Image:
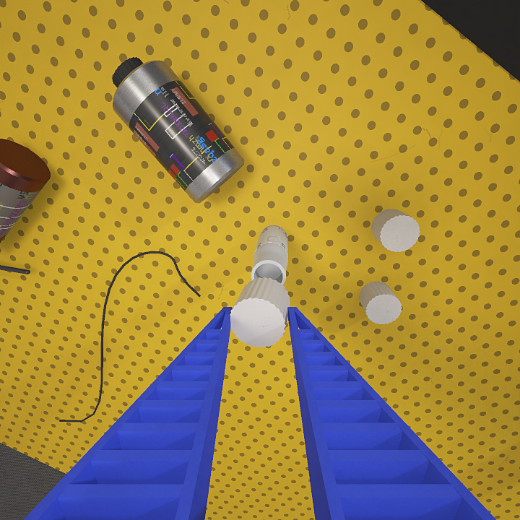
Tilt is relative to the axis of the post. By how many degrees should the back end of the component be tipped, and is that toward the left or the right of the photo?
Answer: 6°, toward the right.
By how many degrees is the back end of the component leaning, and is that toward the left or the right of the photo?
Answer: 6°, toward the left.
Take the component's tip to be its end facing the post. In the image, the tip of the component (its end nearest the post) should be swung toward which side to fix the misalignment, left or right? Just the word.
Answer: left
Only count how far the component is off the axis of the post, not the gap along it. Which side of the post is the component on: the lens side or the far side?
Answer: the far side
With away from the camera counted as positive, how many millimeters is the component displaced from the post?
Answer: 9 mm
